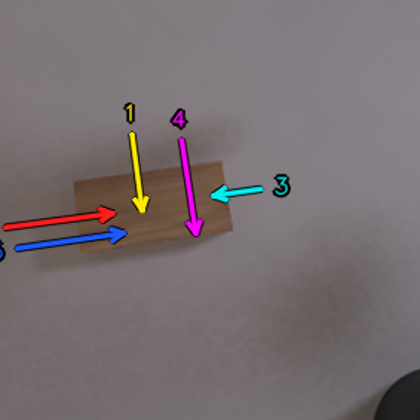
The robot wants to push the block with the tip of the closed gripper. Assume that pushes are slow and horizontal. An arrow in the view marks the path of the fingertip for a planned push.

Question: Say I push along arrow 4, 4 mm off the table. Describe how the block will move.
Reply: It slides, and turns clockwise by about 45° (seen from above).
